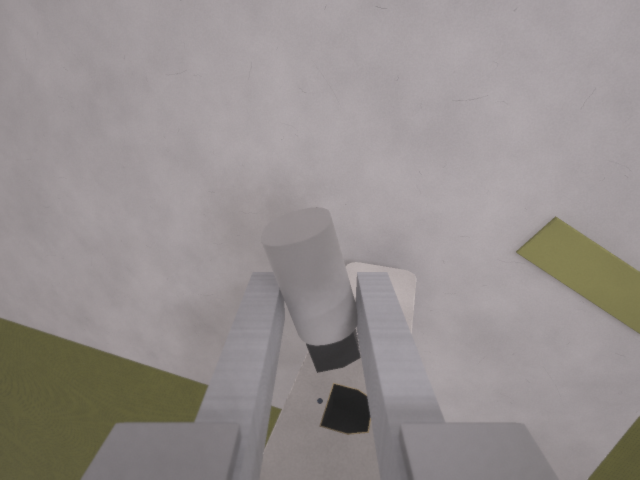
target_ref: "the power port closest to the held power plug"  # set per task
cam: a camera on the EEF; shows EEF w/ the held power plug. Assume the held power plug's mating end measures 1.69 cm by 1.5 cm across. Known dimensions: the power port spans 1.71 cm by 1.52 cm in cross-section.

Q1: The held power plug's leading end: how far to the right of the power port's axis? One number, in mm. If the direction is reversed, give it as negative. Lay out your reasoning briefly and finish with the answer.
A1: Leading end at [337, 349], power port at [348, 409]
Gap along the axis ≈ 17.6 mm
Pushed straight in, it lands at [336, 384]
Its miss has a component of 14.2 px left
Scale that way ≈ 2.8 px/mm
Offset = 14.2 / 2.8 = 5.1 mm
Answer: -5.1
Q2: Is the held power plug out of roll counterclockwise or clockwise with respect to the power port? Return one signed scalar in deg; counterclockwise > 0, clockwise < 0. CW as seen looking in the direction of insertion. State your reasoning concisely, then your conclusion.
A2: Across its leading end, its midline runs from [317, 353] to [358, 345]
Matched to the power port, that would run from [318, 348] to [358, 350]
So it's rolled about 18° counterclockwise
Answer: 18
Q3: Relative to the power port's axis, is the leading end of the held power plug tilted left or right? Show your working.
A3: Leading end at [337, 349]
30 mm back along its center line: [314, 280]
If it were straight, that would be at [341, 277]
The difference has a component of 26.8 px left
At about 3.25 px/mm, that's 26.8 / 3.25 = 8.2 mm
Its tail end leans asin(8.2 / 30) = 16° that way, so its leading end points right
Answer: right
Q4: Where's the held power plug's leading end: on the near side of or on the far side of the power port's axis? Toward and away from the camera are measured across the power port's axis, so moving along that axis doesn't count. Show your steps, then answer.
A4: Leading end at [337, 349], power port at [348, 409]
Gap along the axis ≈ 17.6 mm
Pushed straight in, it lands at [336, 384]
Its miss has a component of 23.7 px to the far side
Scale that way ≈ 2.43 px/mm
Offset = 23.7 / 2.43 = 9.8 mm
Answer: far side
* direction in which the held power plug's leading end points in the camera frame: [0.26, 0.86, 0.45]
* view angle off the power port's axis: 36°
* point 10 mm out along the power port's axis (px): [350, 389]
